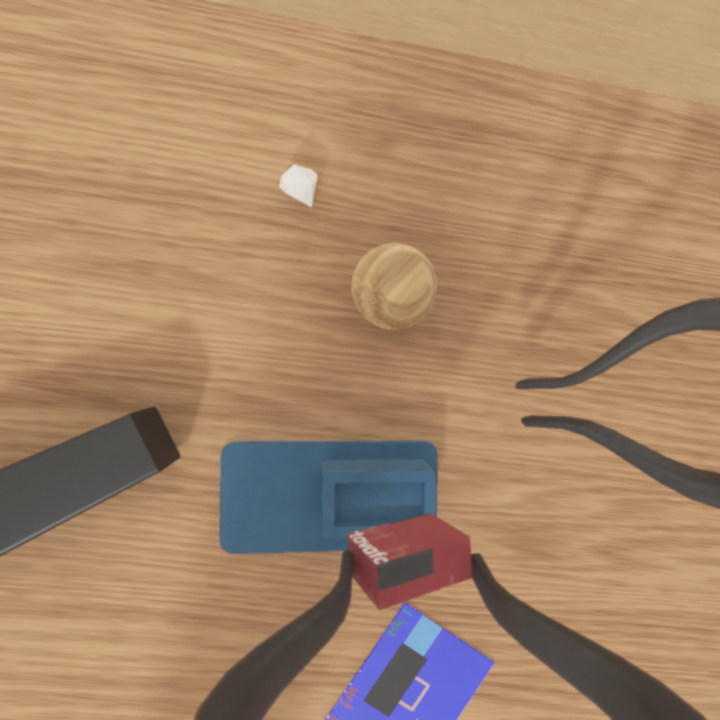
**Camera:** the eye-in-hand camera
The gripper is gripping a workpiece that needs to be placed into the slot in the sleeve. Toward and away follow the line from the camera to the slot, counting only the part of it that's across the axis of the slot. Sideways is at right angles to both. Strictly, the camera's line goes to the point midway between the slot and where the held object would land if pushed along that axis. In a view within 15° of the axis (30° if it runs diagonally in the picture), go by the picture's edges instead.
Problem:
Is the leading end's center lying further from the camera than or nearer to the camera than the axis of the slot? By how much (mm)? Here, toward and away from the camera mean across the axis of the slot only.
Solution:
further, 3 mm
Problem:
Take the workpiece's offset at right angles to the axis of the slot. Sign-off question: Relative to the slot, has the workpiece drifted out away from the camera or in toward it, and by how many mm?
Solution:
Out away from the camera, 3 mm
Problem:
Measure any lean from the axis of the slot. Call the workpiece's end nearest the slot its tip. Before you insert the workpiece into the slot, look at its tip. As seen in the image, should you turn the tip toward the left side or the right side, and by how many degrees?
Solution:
The right side, 18 degrees
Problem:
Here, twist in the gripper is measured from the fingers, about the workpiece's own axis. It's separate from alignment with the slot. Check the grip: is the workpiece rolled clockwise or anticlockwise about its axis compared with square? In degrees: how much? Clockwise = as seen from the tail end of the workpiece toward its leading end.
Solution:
anticlockwise, 4°
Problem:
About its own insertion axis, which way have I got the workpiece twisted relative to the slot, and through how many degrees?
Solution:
Counterclockwise, through 4 degrees.
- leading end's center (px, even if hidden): (390, 540)
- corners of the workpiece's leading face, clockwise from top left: (348, 534), (427, 514), (429, 546), (350, 569)
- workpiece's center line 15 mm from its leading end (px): (412, 559)
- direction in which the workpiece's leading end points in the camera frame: [-0.41, 0.00, 0.91]
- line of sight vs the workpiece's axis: 36°
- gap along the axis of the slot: 29 mm
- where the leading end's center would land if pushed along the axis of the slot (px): (379, 511)
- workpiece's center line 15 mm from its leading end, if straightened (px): (398, 561)
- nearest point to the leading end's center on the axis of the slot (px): (390, 531)
